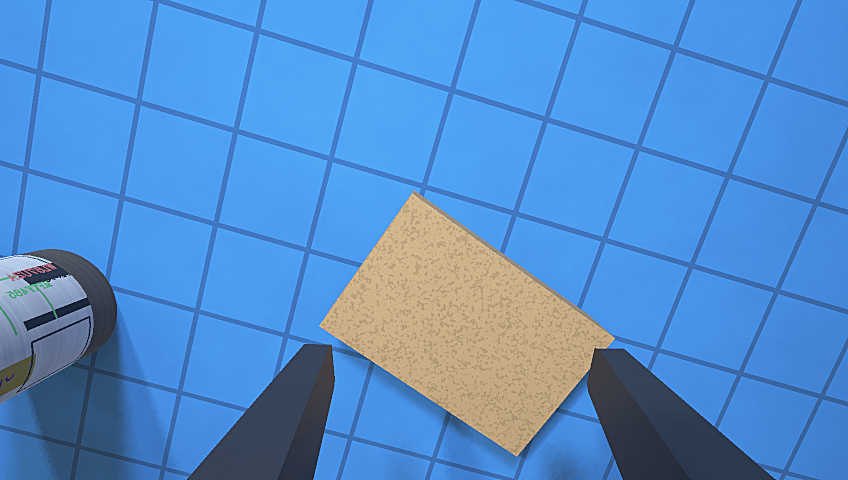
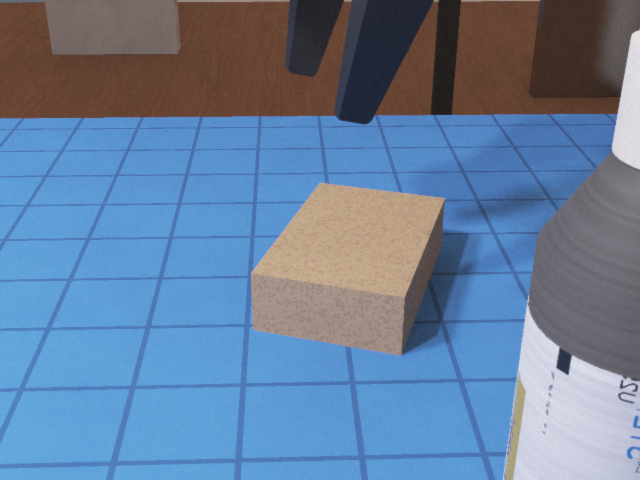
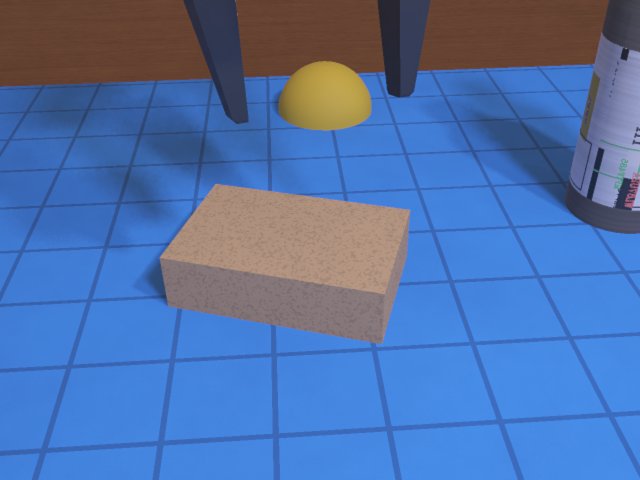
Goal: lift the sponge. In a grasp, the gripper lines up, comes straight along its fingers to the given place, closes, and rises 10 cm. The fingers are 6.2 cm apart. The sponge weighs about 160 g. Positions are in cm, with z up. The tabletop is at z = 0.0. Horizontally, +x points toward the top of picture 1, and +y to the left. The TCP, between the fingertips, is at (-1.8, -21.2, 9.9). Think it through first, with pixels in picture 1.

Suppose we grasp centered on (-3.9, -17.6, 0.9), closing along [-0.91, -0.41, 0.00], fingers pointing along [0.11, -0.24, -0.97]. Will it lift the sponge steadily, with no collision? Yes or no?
Open fingertips: (336, 258) and (394, 376)
Their height above the table: 0.9 cm
Way in: clear.
The fingers overlap it by 2.2 cm from their tips.
They meet a corner or a slope.
That's too steep for friction to hold.
Answer: No
